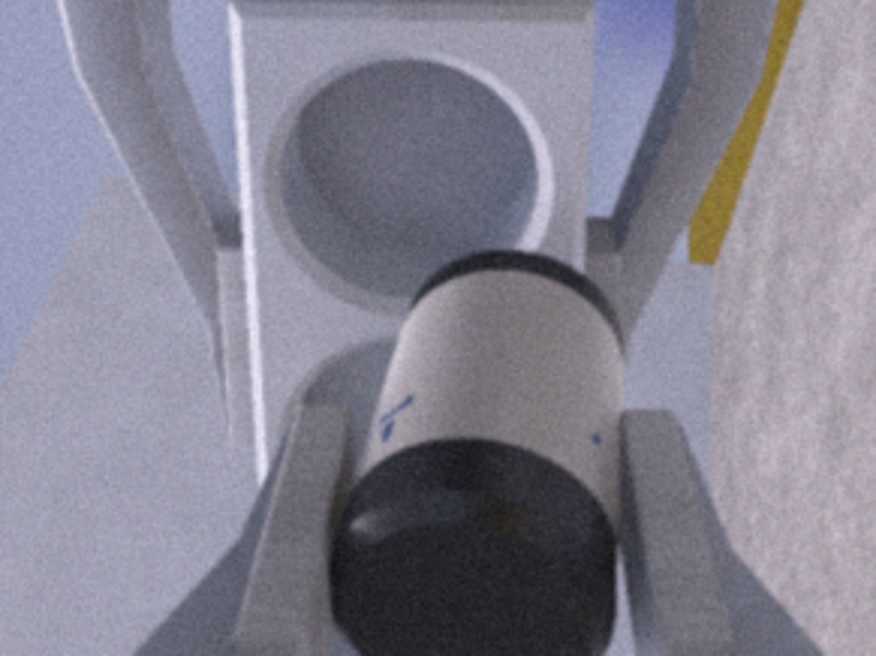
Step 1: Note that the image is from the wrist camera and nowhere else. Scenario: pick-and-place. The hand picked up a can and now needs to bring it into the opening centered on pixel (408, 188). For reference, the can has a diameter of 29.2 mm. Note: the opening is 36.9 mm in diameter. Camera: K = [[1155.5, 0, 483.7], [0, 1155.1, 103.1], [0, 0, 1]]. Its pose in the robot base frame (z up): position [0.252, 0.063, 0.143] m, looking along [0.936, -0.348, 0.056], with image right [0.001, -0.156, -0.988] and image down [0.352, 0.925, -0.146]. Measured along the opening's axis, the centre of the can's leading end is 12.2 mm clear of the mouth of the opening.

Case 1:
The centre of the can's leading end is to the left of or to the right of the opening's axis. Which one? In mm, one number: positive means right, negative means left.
15.9

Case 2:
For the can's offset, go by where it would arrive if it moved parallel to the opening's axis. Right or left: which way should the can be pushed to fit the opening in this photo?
It should be pushed to the left.

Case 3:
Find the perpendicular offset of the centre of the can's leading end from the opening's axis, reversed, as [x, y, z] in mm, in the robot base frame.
[-10.1, -10.0, 16.6]

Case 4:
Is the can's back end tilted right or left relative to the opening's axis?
left

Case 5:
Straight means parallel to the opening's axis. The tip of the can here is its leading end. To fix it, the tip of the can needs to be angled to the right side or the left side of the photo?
It needs to be angled to the left side.

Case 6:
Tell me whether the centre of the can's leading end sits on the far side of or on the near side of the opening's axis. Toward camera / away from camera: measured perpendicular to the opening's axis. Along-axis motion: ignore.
far side

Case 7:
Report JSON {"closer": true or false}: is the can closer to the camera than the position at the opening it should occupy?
{"closer": false}

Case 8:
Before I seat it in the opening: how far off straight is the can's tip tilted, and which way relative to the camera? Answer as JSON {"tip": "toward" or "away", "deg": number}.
{"tip": "toward", "deg": 6}

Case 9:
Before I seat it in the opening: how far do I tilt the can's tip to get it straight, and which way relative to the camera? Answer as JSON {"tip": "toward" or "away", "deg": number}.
{"tip": "away", "deg": 6}

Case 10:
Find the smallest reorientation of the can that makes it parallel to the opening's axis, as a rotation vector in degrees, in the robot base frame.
[-4, -4, 6]

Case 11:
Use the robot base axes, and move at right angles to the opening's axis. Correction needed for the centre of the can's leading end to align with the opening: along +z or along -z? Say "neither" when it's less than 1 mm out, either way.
+z

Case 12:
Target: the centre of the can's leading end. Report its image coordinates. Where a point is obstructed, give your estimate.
(514, 334)

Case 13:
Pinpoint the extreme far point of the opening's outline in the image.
(403, 304)

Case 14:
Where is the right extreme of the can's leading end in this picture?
(608, 346)

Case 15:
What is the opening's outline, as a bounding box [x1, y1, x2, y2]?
[277, 64, 538, 304]

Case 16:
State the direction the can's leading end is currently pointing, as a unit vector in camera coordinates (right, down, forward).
[0.13, -0.41, 0.90]

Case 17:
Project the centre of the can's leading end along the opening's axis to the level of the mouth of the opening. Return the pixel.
(513, 291)

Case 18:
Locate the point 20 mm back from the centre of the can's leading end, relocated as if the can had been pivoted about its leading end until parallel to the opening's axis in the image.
(517, 420)
